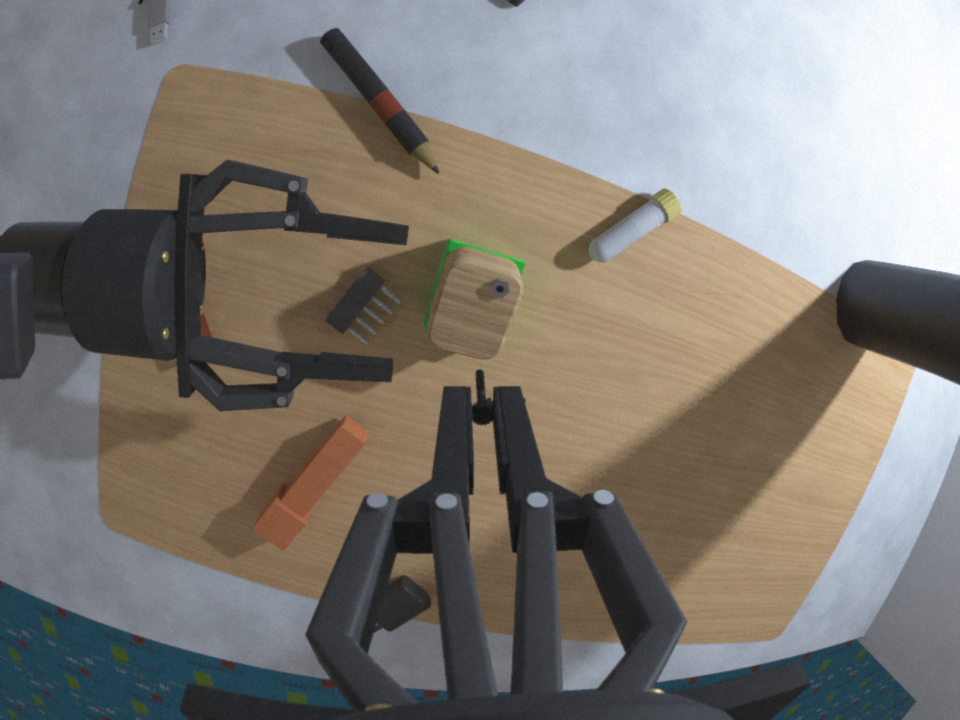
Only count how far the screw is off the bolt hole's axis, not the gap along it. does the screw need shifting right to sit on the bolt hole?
yes

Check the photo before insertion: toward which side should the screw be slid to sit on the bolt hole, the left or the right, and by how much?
The right, 12.7 mm

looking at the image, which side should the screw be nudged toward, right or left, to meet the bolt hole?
right

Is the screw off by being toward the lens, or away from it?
Toward the lens, 6.6 mm.

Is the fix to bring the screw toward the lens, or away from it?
Away from the lens, 6.6 mm.
